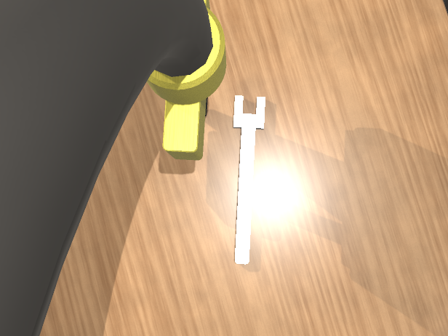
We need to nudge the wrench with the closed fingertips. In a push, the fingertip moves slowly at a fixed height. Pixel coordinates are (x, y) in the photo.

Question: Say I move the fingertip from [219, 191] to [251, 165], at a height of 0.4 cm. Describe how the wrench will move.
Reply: It slides along with almost no turn.
